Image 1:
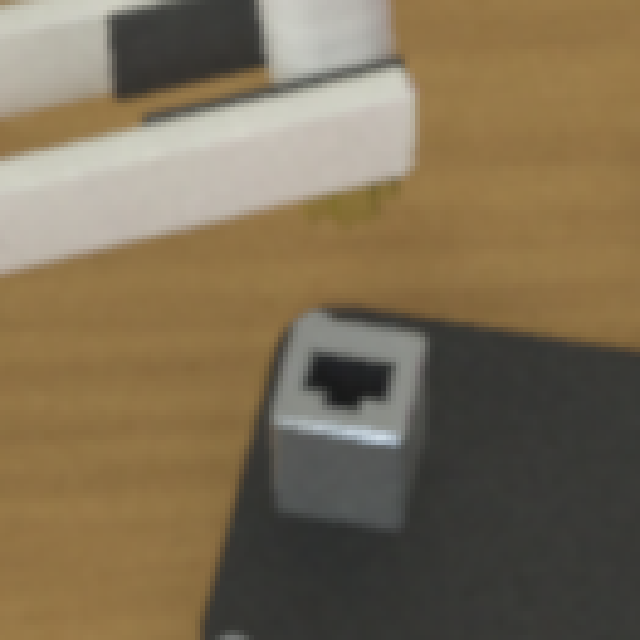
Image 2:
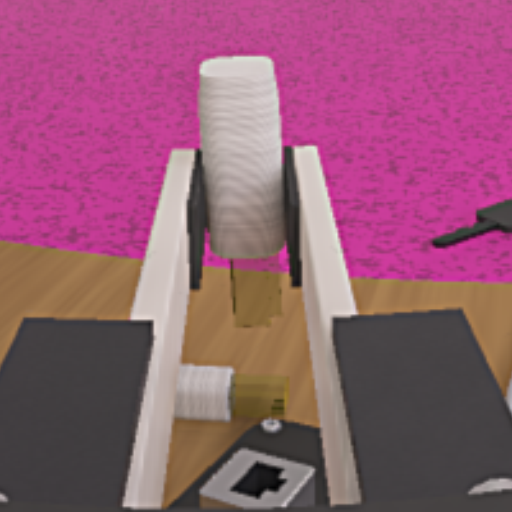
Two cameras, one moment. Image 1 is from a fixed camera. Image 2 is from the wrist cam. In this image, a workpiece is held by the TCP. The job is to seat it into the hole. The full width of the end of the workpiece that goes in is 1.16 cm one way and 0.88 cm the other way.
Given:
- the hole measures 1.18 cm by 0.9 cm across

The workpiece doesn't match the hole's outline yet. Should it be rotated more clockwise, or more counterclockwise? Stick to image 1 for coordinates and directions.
It should be rotated more clockwise.
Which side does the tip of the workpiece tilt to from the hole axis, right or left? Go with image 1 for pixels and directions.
right
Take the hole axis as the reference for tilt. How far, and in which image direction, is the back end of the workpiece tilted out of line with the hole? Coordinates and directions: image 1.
3.4° to the left
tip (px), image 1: (345, 191)
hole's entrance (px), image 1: (349, 376)
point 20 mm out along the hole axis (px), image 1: (347, 289)
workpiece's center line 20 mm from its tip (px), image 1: (334, 87)
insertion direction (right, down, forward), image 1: [-0.03, 0.62, 0.78]
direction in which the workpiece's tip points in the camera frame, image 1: [0.03, 0.63, 0.78]
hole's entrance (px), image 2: (257, 479)
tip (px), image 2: (252, 311)
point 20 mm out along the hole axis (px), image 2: (255, 401)
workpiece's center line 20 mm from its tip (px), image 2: (246, 218)
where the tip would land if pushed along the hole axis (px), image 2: (258, 479)
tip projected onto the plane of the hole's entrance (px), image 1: (349, 376)
